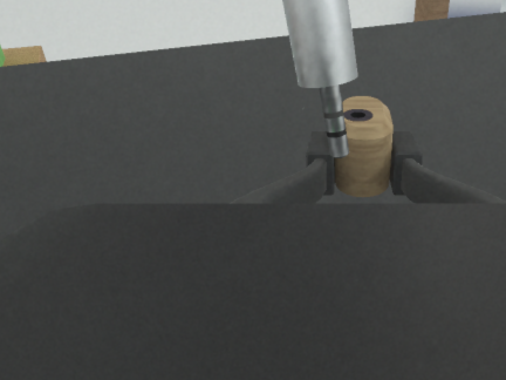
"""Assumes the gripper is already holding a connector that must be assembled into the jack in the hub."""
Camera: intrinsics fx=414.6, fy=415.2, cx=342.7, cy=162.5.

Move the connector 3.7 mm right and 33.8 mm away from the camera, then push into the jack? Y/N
No. Tilt the connector's tail end 8.4° right and 7.0° towards the camera, pivoting on its tip. Then make that move, and slide it straight in.

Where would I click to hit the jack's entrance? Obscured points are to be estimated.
(358, 115)

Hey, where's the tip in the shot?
(340, 155)

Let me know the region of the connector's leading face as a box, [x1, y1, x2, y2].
[333, 153, 346, 158]

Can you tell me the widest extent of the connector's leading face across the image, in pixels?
13

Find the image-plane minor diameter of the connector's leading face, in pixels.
5

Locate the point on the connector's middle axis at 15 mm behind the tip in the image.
(327, 73)

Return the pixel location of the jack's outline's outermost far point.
(358, 111)

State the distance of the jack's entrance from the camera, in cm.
10.9 cm

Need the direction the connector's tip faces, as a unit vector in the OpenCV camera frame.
[0.14, 0.90, 0.40]

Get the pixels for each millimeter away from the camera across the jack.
1.6

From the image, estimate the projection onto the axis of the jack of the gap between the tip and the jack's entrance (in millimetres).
7.3

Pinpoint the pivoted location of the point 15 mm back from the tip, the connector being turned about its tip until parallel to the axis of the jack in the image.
(339, 75)

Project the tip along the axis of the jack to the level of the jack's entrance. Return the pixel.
(340, 189)
